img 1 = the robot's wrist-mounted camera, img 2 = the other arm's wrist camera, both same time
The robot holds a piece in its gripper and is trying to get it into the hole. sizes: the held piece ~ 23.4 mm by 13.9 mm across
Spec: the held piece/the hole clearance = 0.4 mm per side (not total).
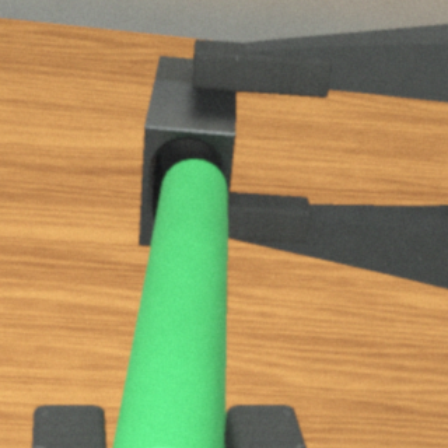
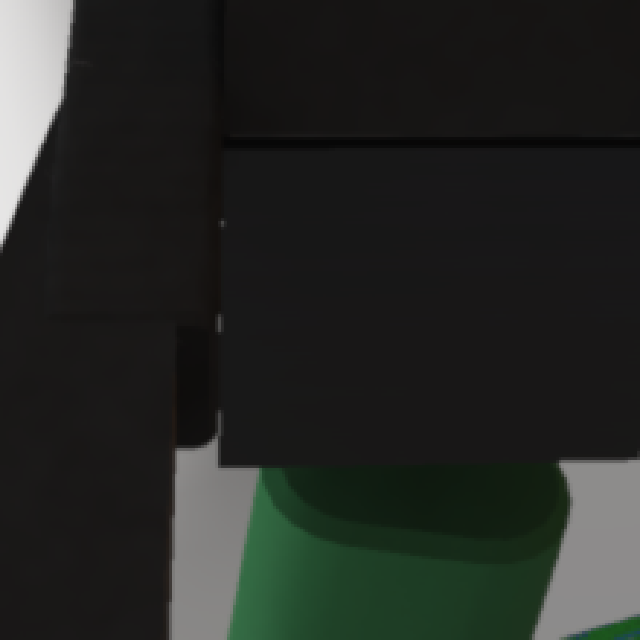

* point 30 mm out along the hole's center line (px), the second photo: (400, 628)
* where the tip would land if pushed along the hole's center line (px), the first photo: (197, 193)

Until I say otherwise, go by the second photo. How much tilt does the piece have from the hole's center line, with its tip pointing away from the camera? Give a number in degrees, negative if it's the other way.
1
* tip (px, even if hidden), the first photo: (195, 210)
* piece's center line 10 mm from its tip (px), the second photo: (398, 558)
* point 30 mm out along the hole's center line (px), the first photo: (178, 255)

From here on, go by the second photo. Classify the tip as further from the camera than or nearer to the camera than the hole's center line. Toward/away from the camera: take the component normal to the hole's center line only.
nearer

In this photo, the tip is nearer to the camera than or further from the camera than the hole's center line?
nearer
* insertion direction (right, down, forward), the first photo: [0.04, -0.52, 0.85]
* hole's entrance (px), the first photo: (185, 192)
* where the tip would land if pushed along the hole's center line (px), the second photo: (427, 389)
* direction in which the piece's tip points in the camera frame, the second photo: [0.19, -0.83, -0.53]
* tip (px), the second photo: (420, 469)
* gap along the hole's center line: 8.4 mm
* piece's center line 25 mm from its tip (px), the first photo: (191, 253)
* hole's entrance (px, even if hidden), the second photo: (422, 362)

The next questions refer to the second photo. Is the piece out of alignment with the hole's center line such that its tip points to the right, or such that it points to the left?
right

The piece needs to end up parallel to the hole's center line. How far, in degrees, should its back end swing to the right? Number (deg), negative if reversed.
6

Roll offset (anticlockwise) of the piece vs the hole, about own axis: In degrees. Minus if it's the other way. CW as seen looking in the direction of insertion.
6
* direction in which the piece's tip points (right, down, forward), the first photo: [0.03, -0.43, 0.90]

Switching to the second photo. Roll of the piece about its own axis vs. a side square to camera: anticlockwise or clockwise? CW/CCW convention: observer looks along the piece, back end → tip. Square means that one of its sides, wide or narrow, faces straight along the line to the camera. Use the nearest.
clockwise

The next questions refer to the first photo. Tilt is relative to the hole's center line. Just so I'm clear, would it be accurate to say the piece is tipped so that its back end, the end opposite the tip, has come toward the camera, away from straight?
Yes

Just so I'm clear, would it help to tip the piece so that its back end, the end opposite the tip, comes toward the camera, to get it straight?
No
